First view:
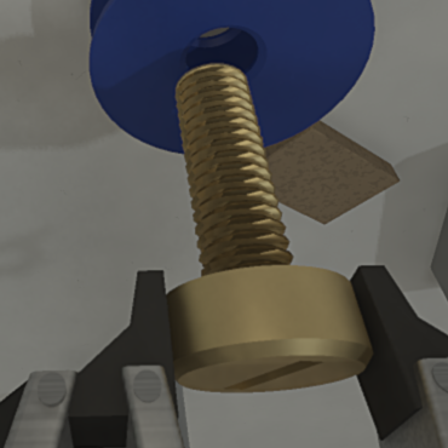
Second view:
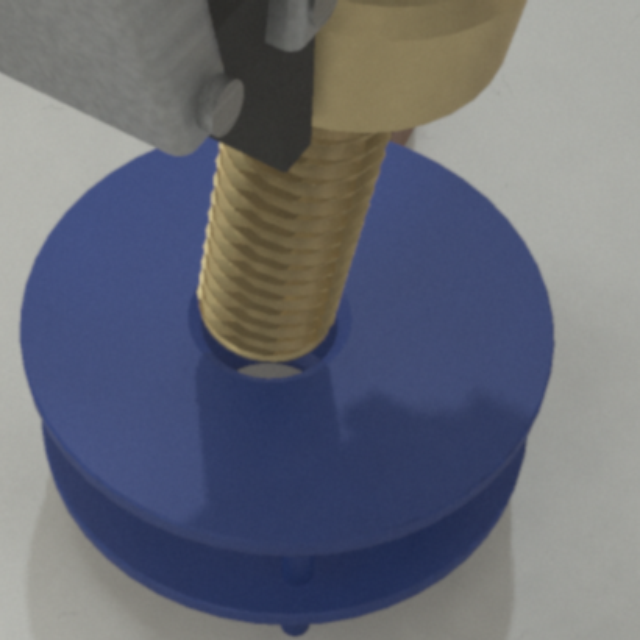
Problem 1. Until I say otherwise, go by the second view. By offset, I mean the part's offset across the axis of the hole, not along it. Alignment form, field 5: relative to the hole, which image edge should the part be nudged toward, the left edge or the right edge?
Right edge

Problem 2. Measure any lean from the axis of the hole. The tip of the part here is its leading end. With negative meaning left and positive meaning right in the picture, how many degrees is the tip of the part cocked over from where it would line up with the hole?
-7°

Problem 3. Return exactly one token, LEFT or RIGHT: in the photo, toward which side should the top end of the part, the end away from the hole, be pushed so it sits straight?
LEFT

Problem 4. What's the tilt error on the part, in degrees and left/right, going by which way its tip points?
7° left

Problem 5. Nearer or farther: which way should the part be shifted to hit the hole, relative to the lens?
Farther

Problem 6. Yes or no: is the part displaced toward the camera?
Yes

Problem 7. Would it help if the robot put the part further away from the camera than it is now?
Yes

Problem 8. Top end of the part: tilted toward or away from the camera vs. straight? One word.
toward
